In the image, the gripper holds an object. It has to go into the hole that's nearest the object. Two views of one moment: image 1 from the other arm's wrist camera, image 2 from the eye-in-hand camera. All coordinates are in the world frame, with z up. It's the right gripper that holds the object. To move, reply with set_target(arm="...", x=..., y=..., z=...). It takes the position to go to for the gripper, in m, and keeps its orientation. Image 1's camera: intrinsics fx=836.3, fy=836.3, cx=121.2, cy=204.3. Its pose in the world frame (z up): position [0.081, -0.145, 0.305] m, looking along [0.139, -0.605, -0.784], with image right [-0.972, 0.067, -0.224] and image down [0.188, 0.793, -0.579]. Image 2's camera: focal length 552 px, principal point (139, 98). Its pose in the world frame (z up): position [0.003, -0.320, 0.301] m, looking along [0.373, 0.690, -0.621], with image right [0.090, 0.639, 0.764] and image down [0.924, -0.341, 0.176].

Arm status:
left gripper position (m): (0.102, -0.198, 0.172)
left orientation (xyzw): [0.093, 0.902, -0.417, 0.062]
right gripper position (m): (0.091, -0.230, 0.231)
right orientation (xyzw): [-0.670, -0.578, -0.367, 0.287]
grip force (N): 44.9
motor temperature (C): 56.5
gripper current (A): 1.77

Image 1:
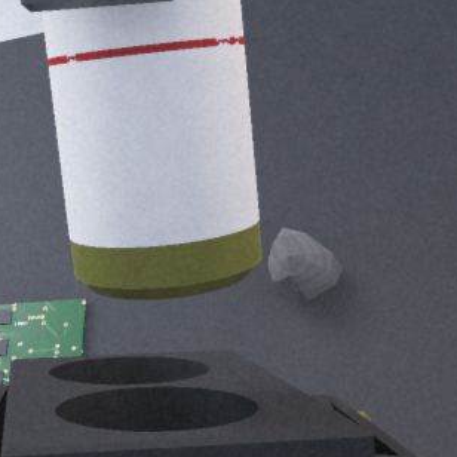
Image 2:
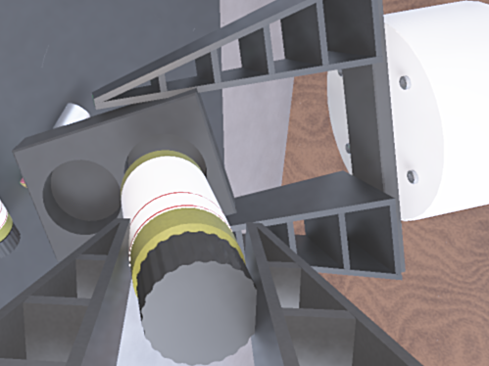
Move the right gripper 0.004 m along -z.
set_target(arm="right", x=0.091, y=-0.230, z=0.227)
